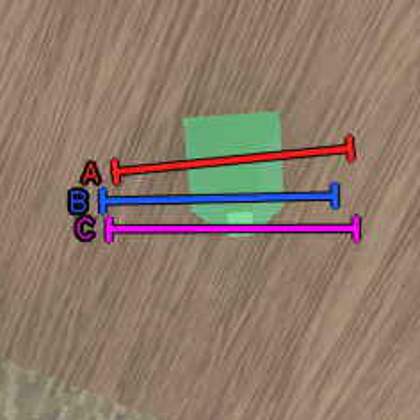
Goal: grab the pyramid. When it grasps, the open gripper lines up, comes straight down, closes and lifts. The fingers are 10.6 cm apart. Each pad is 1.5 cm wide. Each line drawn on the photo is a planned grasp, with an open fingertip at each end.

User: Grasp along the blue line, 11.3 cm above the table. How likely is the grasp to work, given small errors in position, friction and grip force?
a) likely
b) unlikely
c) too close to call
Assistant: a
